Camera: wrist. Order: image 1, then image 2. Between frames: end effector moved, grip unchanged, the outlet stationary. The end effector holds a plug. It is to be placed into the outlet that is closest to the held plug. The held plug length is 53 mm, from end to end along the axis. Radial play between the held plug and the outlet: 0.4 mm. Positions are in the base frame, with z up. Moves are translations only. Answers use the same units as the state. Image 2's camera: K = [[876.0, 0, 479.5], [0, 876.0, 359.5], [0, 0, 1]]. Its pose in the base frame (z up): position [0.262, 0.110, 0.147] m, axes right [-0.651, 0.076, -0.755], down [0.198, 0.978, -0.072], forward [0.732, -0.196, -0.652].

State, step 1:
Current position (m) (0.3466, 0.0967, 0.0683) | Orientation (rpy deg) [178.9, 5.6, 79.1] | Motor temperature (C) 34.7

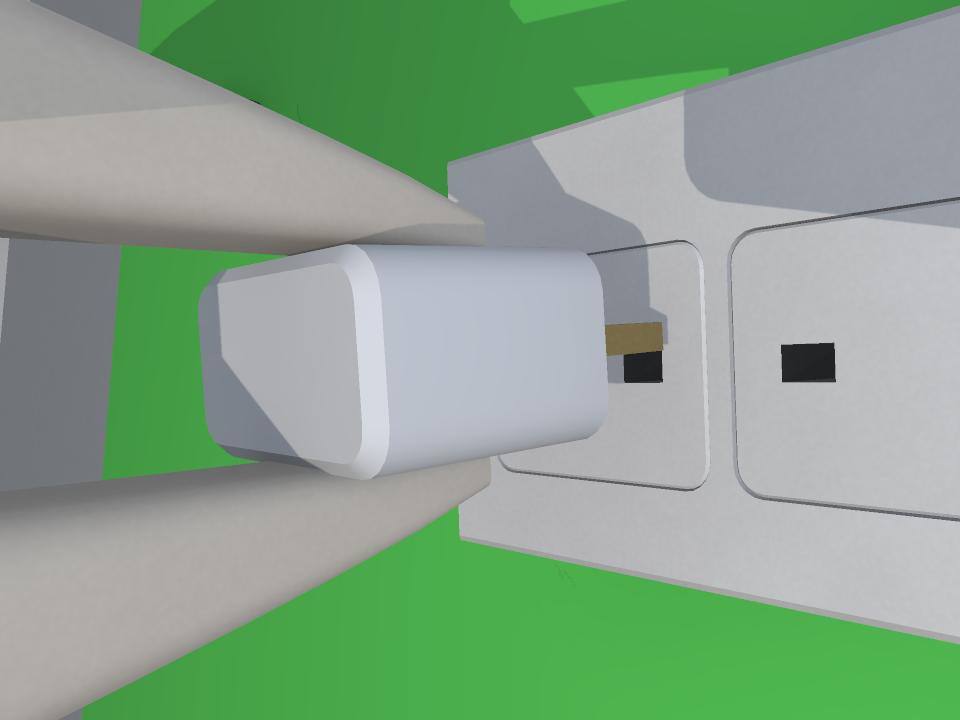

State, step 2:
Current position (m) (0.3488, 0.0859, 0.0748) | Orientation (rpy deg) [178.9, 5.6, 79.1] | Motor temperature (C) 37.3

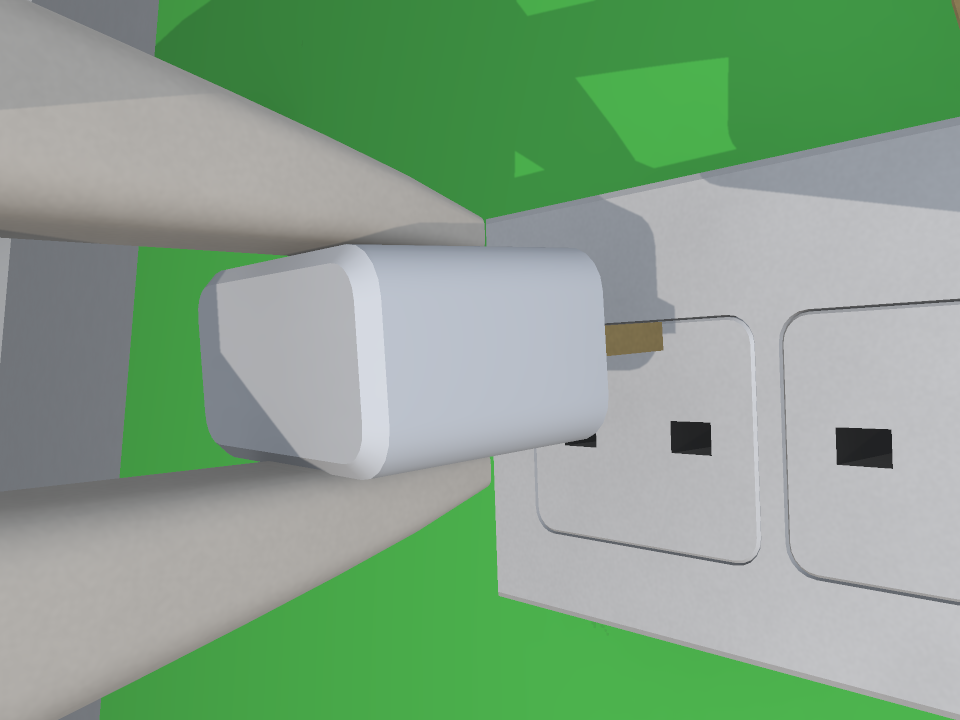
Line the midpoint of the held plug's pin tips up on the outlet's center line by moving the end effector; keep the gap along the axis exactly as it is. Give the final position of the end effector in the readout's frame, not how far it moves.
(0.3505, 0.1010, 0.0733)
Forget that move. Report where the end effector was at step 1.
(0.3466, 0.0967, 0.0683)
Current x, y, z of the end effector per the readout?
(0.3488, 0.0859, 0.0748)
